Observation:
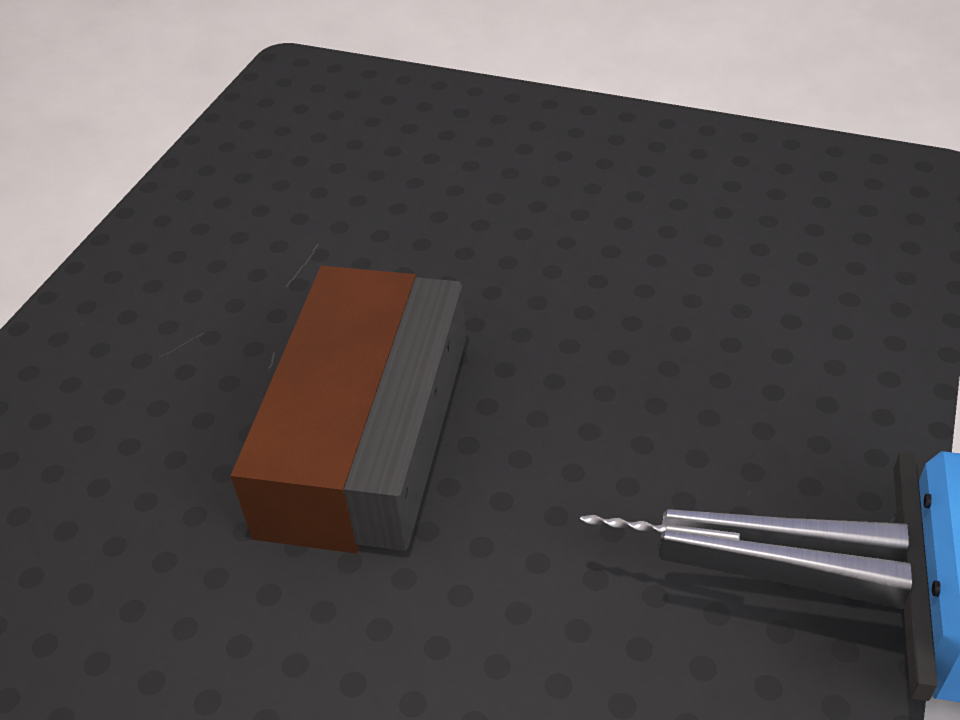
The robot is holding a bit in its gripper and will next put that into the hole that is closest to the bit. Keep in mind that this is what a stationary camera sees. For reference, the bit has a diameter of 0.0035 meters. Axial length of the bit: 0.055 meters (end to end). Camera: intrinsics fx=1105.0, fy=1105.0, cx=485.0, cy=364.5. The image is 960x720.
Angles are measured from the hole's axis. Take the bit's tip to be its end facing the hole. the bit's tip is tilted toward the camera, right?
no
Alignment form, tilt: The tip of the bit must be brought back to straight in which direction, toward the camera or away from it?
The tip must be brought back 12° toward the camera.
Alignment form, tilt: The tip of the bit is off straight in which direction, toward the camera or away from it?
The tip is off straight by 12° away from the camera.
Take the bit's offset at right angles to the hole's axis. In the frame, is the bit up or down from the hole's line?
It's down from the line in the frame.
